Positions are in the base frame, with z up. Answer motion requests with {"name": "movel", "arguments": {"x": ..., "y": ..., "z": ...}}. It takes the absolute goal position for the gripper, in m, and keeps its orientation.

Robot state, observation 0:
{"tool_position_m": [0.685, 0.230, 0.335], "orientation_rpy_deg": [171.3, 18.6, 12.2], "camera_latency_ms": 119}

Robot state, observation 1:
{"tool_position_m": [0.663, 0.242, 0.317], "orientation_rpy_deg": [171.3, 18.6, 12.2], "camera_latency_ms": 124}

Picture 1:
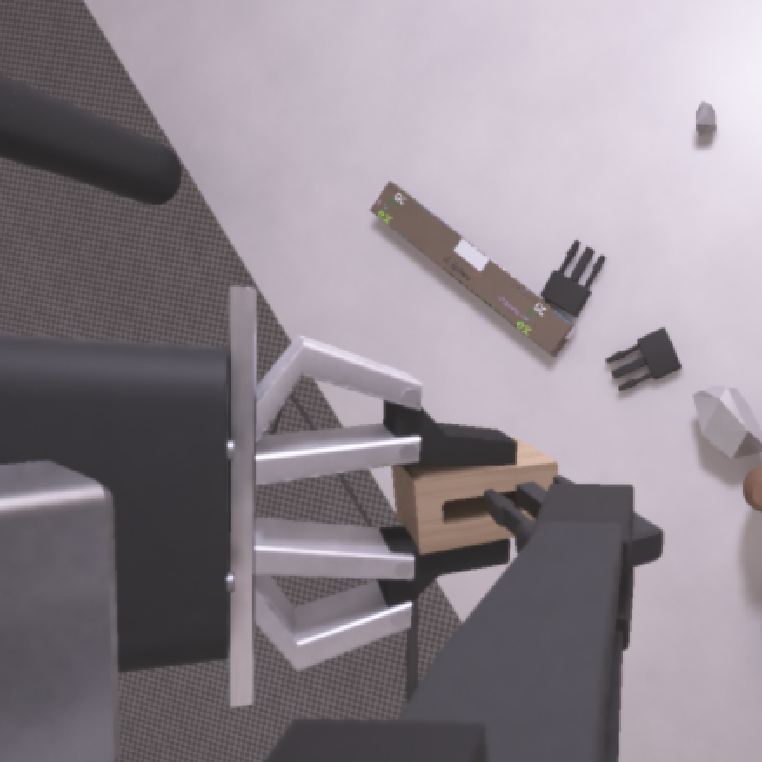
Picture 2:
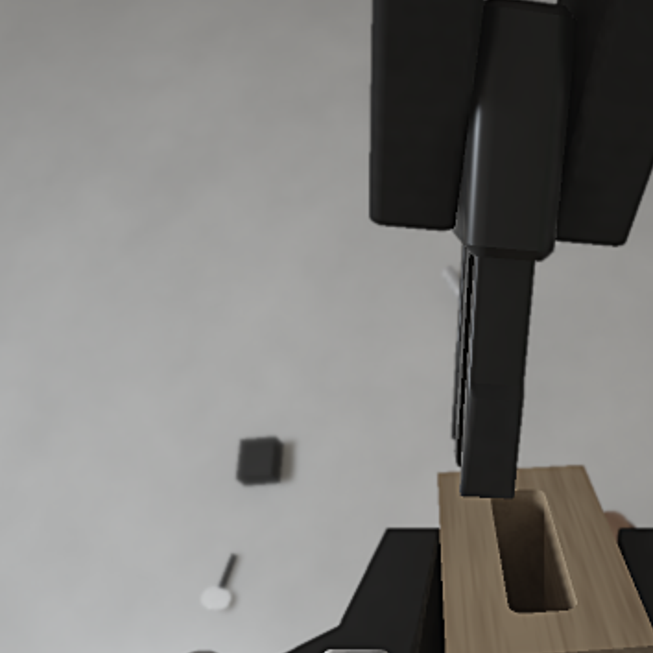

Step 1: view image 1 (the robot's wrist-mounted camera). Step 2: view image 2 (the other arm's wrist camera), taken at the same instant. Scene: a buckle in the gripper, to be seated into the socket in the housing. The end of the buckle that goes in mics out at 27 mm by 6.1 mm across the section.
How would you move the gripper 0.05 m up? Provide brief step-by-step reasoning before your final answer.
Now at [0.663, 0.242, 0.317]
Move by [0.000, 0.000, 0.050]
x: 0.663 + 0.000 = 0.663
y: 0.242 + 0.000 = 0.242
z: 0.317 + 0.050 = 0.367
Answer: {"name": "movel", "arguments": {"x": 0.663, "y": 0.242, "z": 0.367}}
